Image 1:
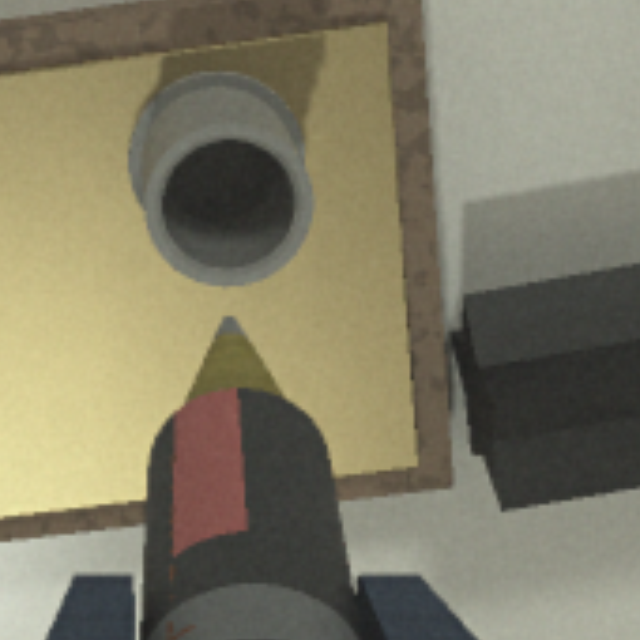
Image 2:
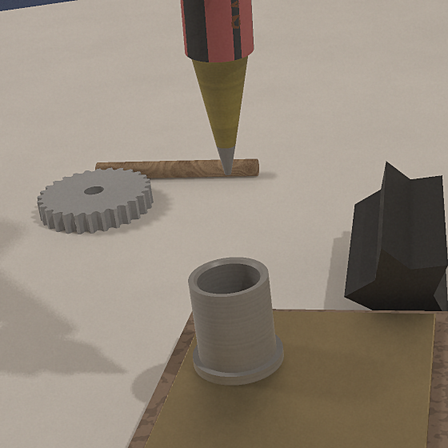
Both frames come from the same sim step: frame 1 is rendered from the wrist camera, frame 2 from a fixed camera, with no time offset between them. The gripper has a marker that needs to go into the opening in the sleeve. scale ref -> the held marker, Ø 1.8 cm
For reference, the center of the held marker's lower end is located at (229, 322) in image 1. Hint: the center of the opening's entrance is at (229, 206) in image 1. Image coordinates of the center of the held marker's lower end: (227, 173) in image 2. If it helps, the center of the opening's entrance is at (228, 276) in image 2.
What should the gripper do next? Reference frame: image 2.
Tilt the marker's rear end 3° left and 4° to the far side, pivoting on its leading end. Move the marker 3.6 mm left and 4.1 mm to the far side. Then guide it straight in.
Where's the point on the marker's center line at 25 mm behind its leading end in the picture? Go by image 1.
(235, 418)
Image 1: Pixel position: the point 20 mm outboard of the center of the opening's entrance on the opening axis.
(240, 248)
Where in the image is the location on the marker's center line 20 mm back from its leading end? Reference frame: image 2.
(223, 107)
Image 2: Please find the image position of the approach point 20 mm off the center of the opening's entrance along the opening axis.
(220, 215)
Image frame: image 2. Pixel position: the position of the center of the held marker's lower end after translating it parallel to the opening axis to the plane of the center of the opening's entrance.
(241, 281)
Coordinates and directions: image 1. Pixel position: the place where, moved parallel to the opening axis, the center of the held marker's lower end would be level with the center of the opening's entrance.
(211, 239)
